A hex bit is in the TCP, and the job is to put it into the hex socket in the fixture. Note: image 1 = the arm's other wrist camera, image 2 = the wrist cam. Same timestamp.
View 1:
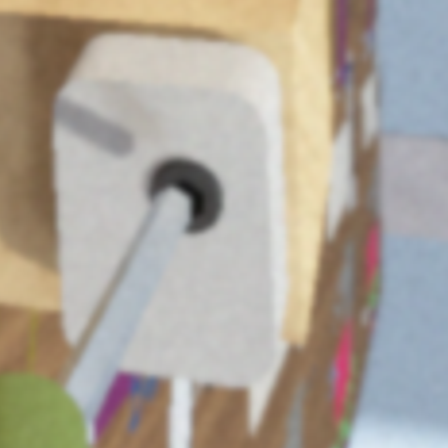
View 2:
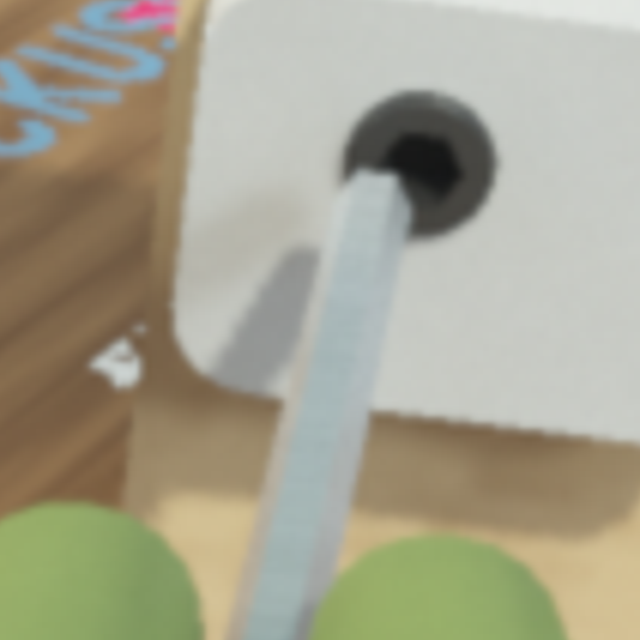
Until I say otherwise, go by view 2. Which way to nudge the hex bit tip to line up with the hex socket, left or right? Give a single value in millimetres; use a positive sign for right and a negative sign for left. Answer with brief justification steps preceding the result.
Leading end at (373, 202), hex socket at (420, 170)
Gap along the axis ≈ 5.0 mm
Pushed straight in, it lands at (374, 167)
Its miss has a component of 45.4 px left
Scale that way ≈ 17.91 px/mm
Offset = 45.4 / 17.91 = 2.5 mm
=> 2.5

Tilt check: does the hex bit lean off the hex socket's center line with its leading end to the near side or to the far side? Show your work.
If it were straight, the hex bit would be seen about 23° from end-on
It's seen about 26° from end-on
Its rear end leans 26 - 23 = 3° to the far side, so its leading end points to the near side
=> Near side

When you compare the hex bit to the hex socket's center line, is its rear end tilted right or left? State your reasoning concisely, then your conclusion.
Leading end at (373, 202)
30 mm back along its center line: (311, 475)
If it were straight, that would be at (366, 448)
The difference has a component of 55.0 px left
At about 21.12 px/mm, that's 55.0 / 21.12 = 2.6 mm
Its rear end leans asin(2.6 / 30) = 5° that way, so its leading end points right
=> Left
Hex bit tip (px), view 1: (173, 205)
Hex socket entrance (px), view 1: (185, 200)
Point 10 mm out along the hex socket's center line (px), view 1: (166, 257)
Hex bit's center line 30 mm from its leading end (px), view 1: (81, 386)
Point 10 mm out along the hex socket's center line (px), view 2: (420, 241)
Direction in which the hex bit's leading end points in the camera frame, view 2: [0.07, -0.53, 0.84]
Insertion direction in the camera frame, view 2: [-0.02, -0.49, 0.87]
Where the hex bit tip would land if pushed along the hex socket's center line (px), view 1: (182, 178)

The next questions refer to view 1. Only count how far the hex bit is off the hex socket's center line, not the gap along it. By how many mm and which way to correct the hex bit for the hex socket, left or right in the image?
1.0 mm right

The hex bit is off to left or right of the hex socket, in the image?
Left

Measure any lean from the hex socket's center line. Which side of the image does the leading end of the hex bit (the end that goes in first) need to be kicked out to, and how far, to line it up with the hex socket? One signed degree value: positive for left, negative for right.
5°

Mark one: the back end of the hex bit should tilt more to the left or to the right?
right
